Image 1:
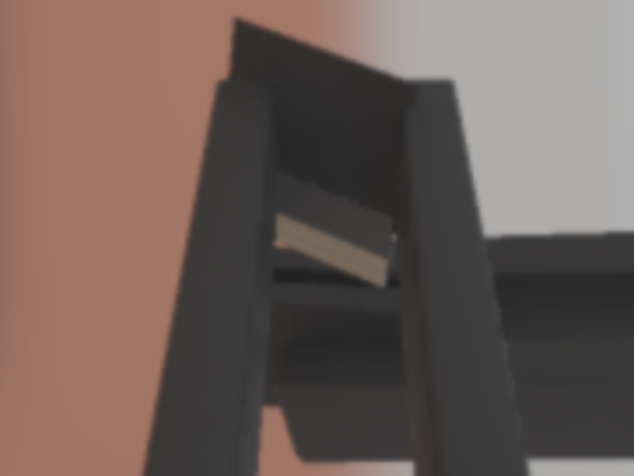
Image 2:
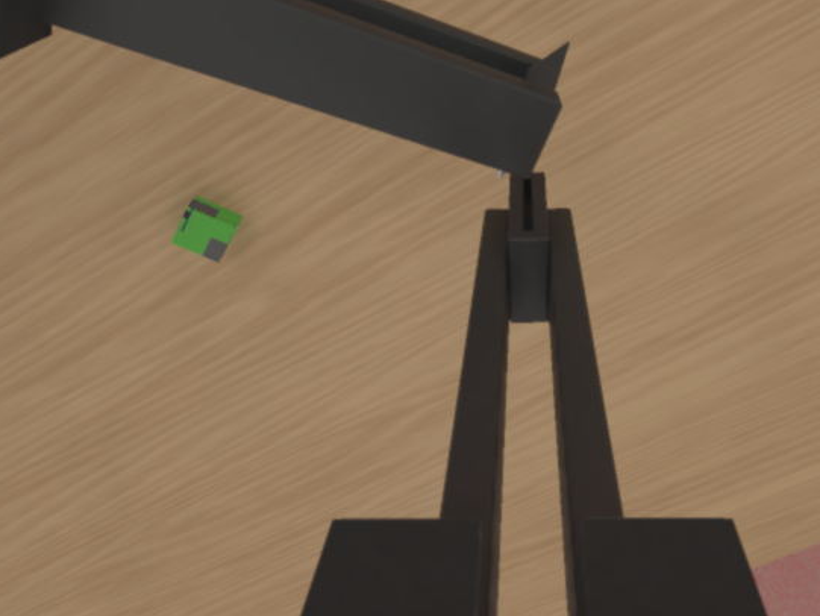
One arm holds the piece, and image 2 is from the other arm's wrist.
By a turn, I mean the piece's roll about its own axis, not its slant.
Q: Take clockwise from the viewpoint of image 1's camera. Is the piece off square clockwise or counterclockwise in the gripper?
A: clockwise
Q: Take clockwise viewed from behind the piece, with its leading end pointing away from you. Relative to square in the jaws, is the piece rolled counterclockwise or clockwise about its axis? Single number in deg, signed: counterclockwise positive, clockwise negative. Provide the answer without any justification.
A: -28
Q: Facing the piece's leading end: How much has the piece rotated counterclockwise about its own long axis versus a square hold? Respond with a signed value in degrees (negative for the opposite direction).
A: 28
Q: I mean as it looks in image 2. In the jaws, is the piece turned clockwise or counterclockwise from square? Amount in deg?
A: 28° clockwise
